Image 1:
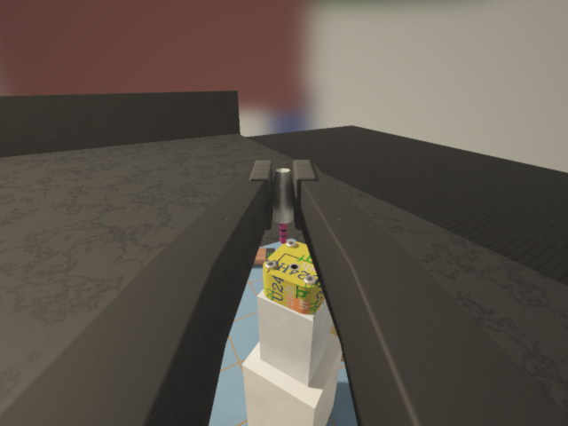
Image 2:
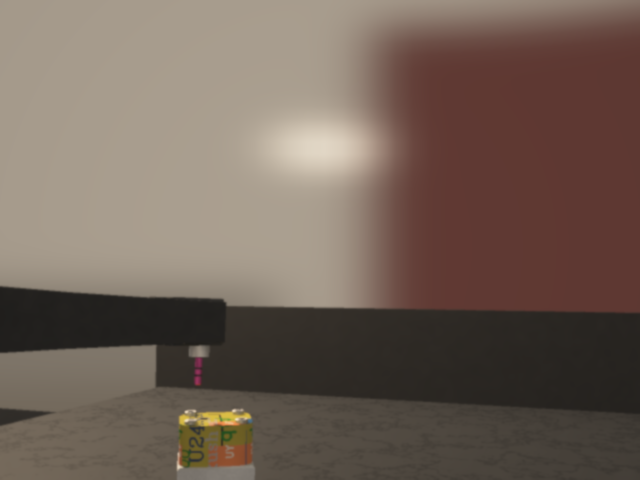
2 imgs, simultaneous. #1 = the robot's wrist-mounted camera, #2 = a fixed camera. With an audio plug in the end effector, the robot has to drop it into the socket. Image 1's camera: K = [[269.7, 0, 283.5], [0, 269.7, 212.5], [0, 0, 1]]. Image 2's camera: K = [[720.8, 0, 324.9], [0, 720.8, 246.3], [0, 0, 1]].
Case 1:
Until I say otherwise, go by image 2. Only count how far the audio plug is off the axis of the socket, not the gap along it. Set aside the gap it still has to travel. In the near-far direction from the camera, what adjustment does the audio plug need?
Move it nearer the camera.

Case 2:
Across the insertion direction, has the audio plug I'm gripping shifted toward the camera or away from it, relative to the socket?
It has shifted away from the camera.

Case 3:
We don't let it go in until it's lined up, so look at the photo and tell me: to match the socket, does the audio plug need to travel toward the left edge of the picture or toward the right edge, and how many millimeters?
Toward the right edge, 3.3 mm

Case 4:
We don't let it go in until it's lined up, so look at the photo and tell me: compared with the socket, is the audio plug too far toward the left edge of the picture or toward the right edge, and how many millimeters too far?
Toward the left edge, 3.3 mm

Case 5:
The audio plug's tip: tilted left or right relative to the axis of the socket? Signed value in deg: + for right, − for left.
-2

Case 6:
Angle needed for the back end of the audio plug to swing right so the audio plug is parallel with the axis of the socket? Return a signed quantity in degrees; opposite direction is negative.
-2

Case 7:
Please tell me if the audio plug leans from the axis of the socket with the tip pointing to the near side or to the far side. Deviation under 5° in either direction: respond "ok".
ok
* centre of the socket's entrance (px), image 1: (294, 266)
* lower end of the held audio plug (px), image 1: (283, 242)
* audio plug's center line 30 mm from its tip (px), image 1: (283, 189)
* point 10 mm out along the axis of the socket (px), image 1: (294, 252)
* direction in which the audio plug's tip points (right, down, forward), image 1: [0.00, 0.90, 0.43]
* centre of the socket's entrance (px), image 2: (204, 418)
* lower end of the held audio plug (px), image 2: (197, 384)
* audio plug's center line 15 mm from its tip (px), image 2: (199, 354)
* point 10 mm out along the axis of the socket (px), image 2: (204, 398)
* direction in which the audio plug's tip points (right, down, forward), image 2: [-0.03, 1.00, -0.09]
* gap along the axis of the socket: 16.0 mm
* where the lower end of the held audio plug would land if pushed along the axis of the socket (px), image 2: (197, 417)
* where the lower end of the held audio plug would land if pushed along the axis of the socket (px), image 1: (283, 266)

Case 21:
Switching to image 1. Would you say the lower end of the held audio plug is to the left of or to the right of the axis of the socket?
left
